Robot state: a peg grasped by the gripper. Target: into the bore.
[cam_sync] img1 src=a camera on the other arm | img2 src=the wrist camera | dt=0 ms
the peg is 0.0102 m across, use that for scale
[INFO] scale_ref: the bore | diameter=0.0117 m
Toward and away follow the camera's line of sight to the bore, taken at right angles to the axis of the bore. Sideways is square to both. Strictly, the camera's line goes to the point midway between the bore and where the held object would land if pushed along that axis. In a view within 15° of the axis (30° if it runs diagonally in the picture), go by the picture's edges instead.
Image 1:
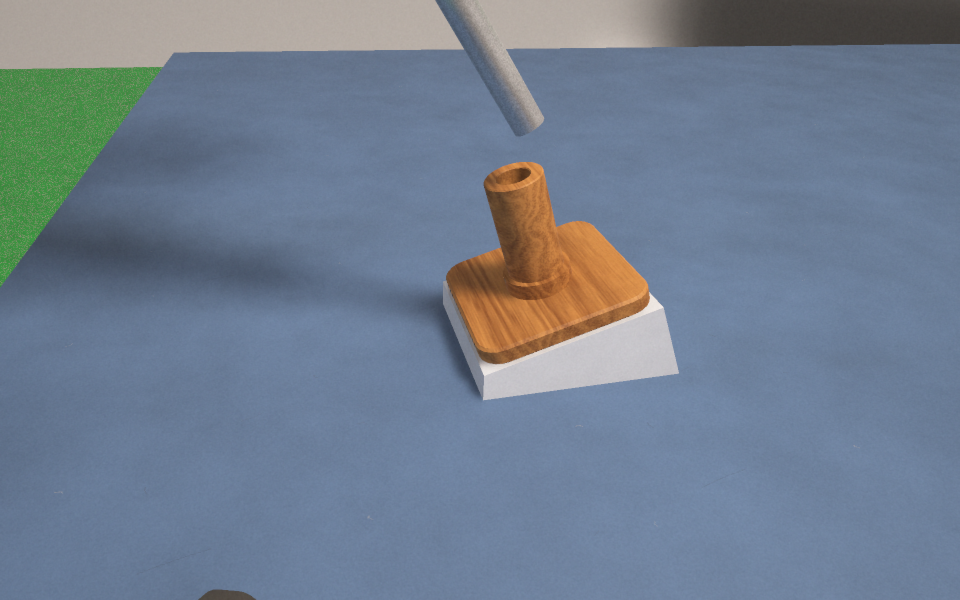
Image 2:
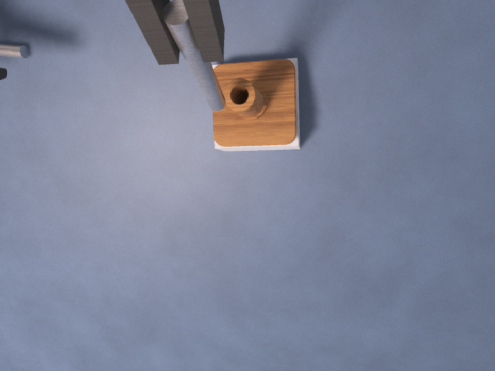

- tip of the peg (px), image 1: [529, 126]
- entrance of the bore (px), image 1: [512, 175]
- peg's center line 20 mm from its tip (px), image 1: [496, 68]
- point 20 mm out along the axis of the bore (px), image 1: [498, 118]
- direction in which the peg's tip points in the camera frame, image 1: [0.52, 0.71, 0.47]
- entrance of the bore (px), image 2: [239, 94]
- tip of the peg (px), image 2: [217, 102]
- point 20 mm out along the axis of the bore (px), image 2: [231, 89]
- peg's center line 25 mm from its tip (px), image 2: [208, 82]
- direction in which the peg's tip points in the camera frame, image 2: [0.10, 0.17, 0.98]
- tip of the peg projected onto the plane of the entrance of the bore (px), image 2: [225, 106]
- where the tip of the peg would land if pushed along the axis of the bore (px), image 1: [541, 178]
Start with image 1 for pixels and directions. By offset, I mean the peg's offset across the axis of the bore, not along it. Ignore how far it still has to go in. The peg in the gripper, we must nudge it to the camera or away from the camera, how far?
Away from the camera, 7.8 mm.
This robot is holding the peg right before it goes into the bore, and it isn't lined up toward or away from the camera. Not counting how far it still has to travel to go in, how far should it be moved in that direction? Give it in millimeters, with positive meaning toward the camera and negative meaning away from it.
-7.8 mm
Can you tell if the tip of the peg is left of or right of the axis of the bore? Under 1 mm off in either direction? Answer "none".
right
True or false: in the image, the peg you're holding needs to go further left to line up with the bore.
True
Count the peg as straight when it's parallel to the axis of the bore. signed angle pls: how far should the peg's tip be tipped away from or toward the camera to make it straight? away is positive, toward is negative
+2°
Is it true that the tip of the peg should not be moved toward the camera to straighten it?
Yes
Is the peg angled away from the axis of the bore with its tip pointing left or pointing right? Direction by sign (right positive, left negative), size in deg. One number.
+16
